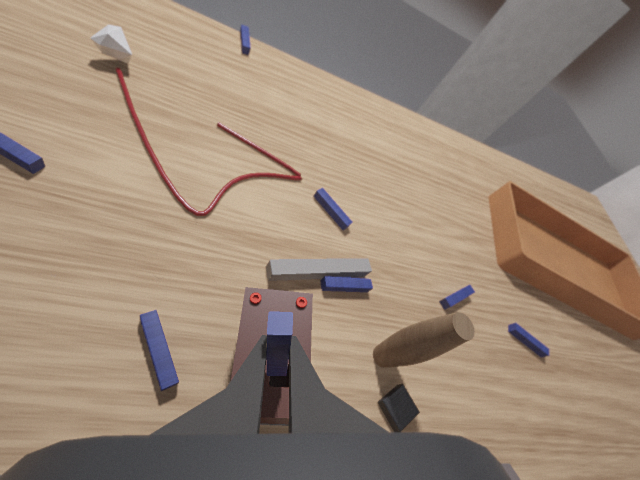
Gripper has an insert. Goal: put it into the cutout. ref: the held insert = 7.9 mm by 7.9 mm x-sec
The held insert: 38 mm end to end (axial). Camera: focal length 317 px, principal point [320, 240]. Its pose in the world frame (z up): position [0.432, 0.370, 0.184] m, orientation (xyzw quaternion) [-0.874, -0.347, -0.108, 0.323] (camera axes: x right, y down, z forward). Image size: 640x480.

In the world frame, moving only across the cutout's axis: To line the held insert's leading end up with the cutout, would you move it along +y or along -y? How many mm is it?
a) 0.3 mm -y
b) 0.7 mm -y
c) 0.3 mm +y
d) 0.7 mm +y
b

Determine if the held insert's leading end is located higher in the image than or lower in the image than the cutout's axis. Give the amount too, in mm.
higher, 2.4 mm

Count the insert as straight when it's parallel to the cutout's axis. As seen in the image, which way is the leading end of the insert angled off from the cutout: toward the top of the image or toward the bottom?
bottom

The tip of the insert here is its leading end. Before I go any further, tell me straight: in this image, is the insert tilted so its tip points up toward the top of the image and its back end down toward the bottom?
No

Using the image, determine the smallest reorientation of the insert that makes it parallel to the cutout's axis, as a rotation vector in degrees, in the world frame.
[4, 8, 2]

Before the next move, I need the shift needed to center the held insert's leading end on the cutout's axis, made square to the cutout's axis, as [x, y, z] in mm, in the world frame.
[3.1, -0.7, 0.5]

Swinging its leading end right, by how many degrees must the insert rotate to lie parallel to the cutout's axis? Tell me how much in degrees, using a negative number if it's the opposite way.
-4

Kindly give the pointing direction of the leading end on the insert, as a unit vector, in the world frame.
[0.32, 0.05, -0.94]

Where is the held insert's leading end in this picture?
[277, 365]

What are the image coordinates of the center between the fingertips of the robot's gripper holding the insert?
[278, 341]

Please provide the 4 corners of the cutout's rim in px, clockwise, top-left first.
[270, 363], [291, 365], [290, 387], [268, 386]

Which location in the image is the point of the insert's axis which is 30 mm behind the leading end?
[279, 333]

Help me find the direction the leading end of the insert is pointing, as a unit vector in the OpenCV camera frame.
[-0.13, 0.66, 0.74]

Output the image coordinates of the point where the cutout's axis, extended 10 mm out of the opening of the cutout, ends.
[282, 371]

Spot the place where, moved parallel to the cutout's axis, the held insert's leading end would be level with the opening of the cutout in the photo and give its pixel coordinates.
[275, 369]
